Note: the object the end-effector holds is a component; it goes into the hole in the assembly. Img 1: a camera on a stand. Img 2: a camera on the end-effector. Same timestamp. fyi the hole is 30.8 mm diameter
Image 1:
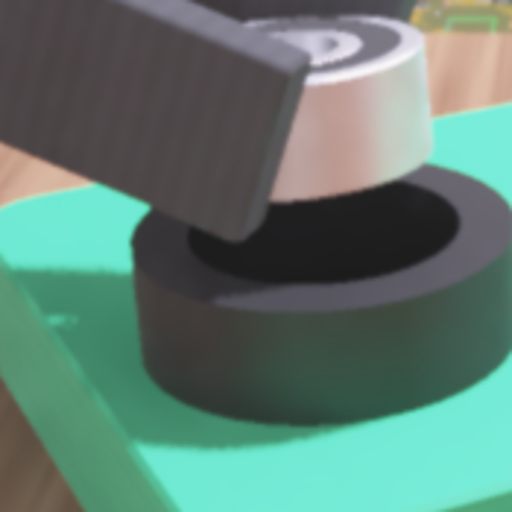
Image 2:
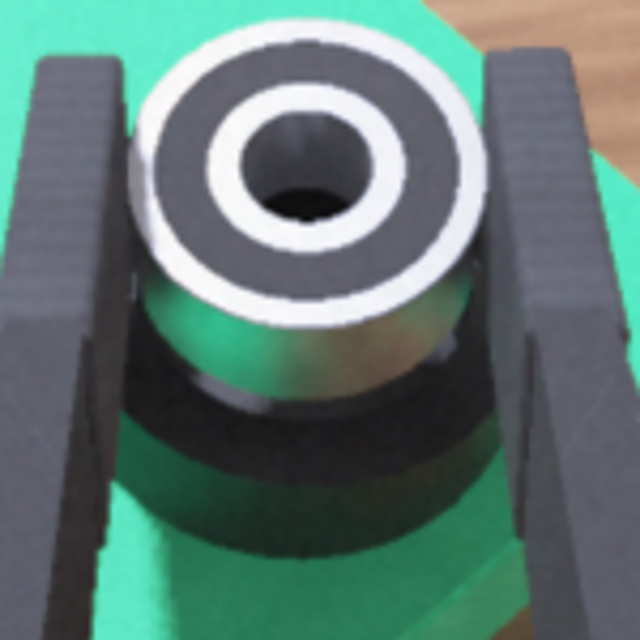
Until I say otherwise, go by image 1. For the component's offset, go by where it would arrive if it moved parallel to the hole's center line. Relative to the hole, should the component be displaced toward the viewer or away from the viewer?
Toward the viewer

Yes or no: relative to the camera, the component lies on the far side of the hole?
Yes

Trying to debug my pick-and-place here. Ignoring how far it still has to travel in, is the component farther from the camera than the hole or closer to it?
Farther

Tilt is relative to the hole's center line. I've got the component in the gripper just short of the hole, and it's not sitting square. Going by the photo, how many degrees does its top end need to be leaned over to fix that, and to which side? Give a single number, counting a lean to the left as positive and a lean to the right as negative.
-2°

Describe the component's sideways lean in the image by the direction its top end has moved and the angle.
Left, 2°

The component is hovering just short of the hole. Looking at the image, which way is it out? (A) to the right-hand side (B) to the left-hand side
B

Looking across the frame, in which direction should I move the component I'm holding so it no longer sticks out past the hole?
To the right.

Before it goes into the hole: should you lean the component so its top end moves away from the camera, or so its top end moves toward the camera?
toward
